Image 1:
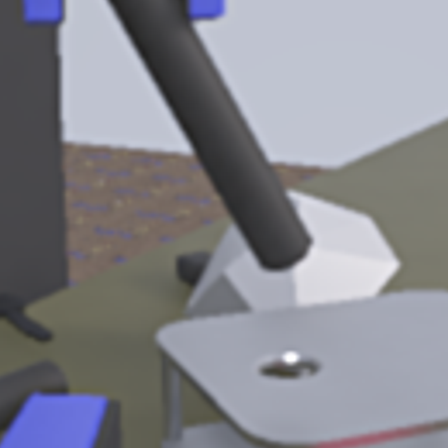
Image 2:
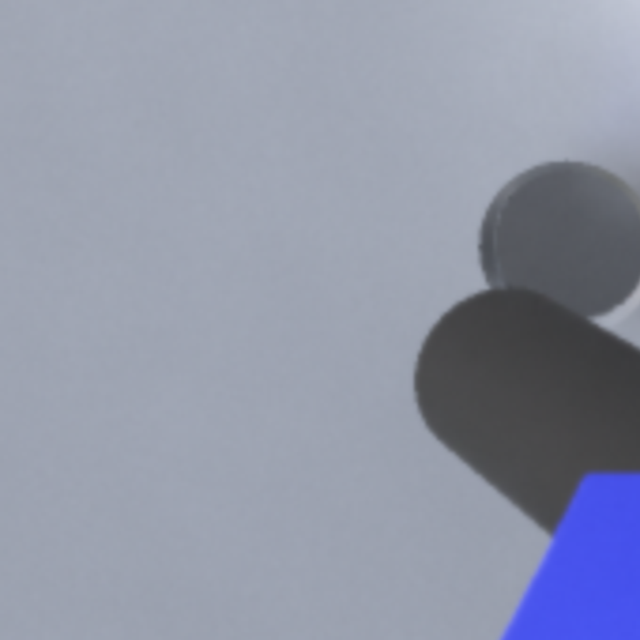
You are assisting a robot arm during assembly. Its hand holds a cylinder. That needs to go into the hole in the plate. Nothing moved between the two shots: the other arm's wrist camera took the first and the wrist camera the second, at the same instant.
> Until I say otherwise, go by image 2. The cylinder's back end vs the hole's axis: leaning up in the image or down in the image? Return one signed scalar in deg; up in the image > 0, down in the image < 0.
1
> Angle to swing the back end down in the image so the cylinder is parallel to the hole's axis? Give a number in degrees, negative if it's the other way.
1
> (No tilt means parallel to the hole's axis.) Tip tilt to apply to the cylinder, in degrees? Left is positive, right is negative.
-29°
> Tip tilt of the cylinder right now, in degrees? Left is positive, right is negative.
+29°
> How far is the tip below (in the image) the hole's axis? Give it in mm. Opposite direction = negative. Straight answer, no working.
5.0
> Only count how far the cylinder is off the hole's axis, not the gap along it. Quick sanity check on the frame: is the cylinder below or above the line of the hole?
Below
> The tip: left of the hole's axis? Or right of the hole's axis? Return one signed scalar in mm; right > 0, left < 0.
-1.9
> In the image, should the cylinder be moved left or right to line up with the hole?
Right
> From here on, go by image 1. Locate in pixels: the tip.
(290, 259)
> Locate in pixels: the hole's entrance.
(287, 366)
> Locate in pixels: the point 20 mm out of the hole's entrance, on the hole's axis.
(287, 288)
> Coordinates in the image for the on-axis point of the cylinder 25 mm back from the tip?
(241, 174)
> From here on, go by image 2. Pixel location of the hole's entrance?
(568, 249)
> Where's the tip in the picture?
(495, 369)
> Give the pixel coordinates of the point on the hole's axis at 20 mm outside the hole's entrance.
(528, 296)
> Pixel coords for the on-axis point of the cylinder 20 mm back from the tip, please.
(575, 424)
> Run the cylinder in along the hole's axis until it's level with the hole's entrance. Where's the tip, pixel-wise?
(550, 299)
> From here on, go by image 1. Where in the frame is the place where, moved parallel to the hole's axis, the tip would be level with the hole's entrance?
(290, 358)
